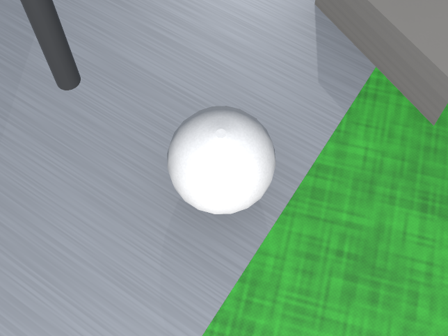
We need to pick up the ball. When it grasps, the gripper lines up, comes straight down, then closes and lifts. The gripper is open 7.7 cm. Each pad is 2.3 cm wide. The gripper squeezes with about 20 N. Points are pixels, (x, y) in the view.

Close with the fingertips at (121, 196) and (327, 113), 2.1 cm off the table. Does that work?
Yes.
